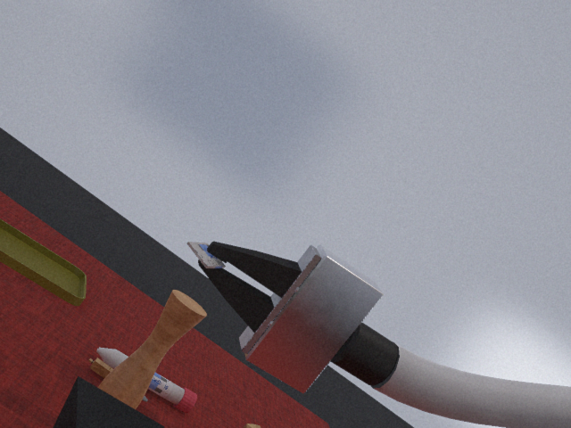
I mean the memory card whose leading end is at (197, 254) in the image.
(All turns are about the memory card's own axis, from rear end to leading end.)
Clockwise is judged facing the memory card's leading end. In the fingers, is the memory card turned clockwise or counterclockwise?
Clockwise
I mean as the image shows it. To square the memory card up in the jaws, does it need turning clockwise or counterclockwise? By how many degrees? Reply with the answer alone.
10 degrees counterclockwise
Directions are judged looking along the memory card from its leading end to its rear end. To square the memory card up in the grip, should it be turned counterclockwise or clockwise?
Counterclockwise
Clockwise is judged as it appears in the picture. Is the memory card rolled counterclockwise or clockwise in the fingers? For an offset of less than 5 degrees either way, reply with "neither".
Clockwise
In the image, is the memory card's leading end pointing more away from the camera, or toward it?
Toward
